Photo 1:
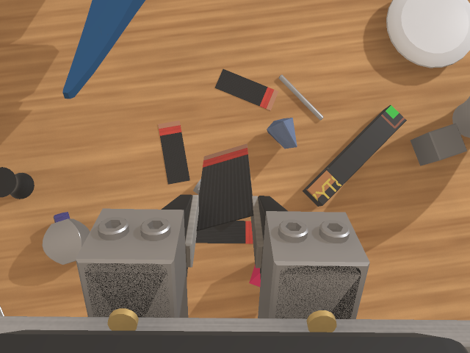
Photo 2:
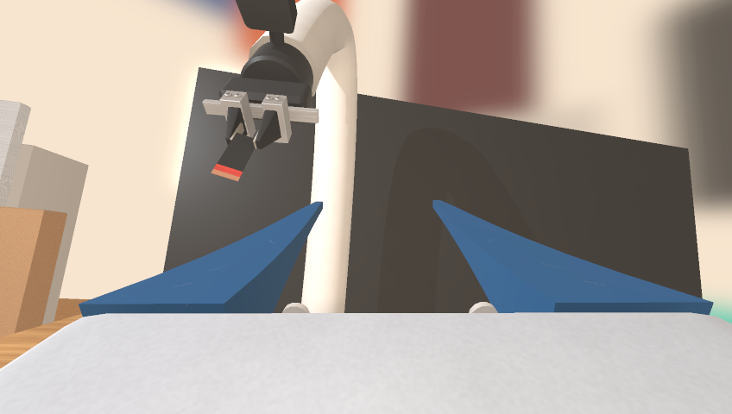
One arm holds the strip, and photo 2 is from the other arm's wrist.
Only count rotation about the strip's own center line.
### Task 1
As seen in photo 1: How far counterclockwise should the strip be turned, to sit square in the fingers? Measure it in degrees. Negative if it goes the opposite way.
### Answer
-19
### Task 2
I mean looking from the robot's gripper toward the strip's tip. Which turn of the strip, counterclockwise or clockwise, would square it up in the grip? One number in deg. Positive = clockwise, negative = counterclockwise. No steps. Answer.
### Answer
19
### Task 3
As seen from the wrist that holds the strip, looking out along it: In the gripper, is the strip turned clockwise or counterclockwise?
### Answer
Counterclockwise
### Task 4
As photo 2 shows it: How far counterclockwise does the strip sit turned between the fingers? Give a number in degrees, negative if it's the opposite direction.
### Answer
-19
